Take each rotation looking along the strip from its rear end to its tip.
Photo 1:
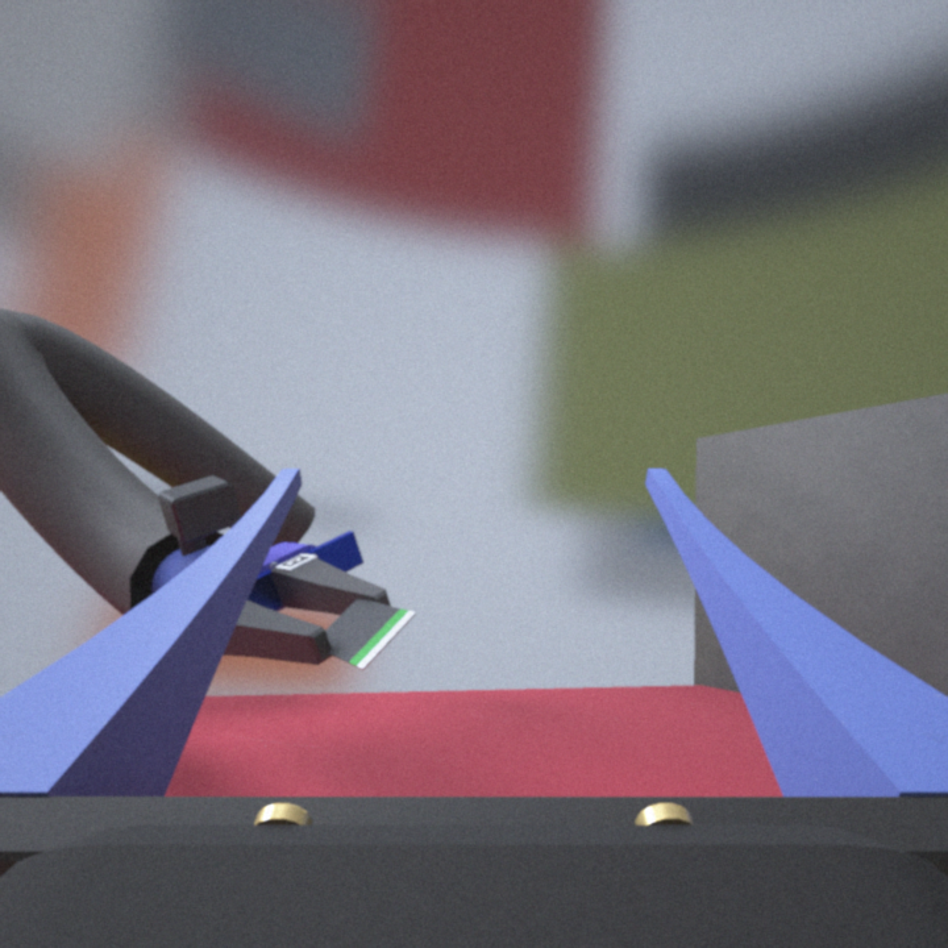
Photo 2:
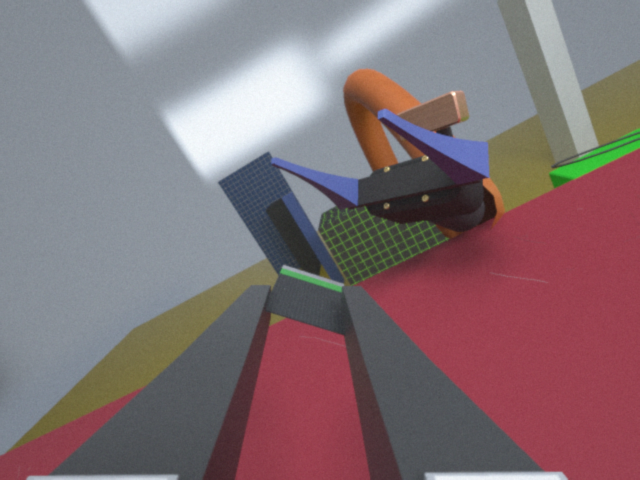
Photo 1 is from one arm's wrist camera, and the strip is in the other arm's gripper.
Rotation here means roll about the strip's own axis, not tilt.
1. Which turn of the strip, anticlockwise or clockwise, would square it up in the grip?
Anticlockwise
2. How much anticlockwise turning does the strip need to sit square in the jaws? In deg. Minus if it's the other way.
+16
